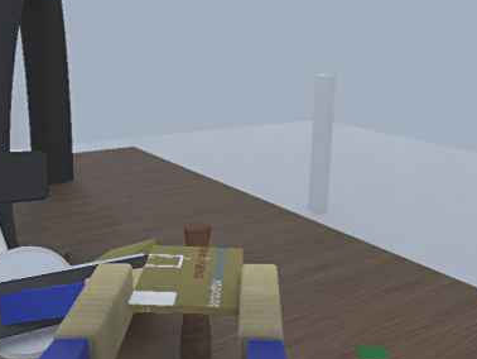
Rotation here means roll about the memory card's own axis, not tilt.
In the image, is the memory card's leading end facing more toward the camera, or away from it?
away
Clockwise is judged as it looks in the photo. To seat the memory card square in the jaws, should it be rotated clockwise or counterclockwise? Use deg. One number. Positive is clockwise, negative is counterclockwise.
-2
